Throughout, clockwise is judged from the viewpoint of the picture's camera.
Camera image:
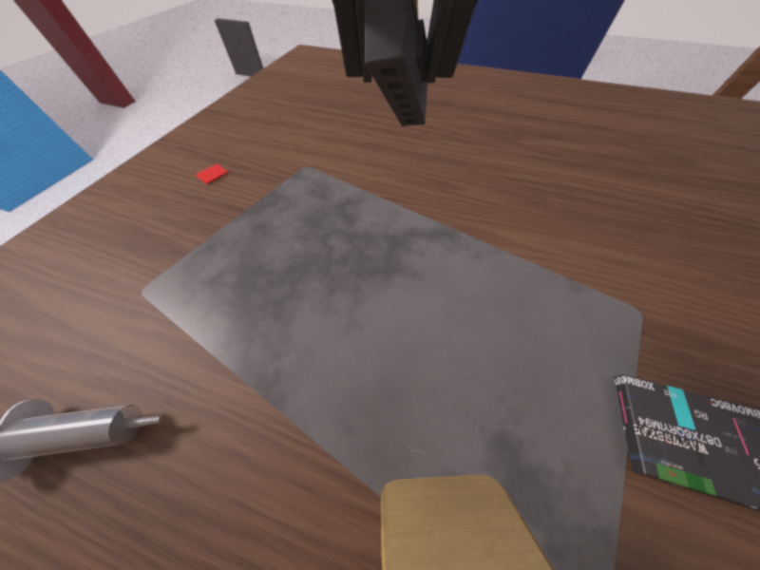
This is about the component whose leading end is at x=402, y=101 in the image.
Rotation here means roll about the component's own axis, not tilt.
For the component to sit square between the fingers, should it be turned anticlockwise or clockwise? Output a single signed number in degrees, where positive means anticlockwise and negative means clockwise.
-15
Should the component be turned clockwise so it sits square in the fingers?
Yes
